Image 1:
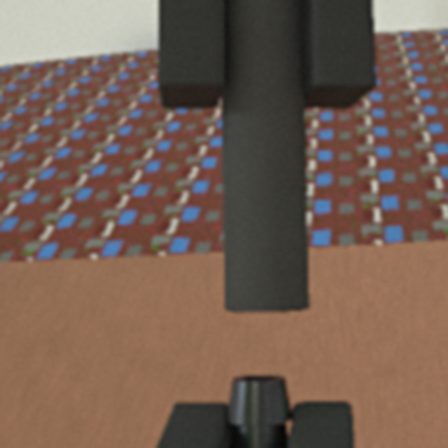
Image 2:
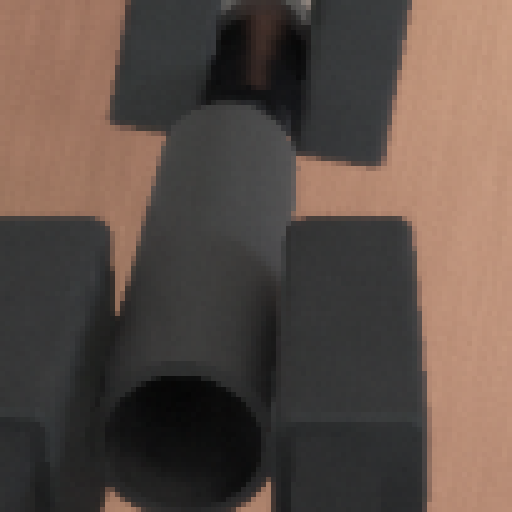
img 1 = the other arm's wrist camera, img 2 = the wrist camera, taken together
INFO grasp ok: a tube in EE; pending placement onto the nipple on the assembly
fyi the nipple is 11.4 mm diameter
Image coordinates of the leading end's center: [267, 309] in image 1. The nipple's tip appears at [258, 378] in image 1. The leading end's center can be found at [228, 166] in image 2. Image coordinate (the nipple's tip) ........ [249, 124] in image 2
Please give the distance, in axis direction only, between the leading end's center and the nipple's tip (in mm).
11.5 mm
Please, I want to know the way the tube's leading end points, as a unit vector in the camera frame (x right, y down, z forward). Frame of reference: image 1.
[0.02, 1.00, -0.05]
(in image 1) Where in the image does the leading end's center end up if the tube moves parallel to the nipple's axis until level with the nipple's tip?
[268, 377]
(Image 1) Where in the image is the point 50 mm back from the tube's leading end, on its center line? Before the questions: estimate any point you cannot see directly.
[261, 15]
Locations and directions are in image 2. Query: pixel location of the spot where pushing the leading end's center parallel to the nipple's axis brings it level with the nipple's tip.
[234, 125]
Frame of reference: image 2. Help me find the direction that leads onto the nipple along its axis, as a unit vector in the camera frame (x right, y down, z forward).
[0.09, -0.23, 0.97]
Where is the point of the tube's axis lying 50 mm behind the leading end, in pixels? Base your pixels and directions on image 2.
[187, 415]
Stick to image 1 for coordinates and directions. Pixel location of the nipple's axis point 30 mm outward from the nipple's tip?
[255, 198]
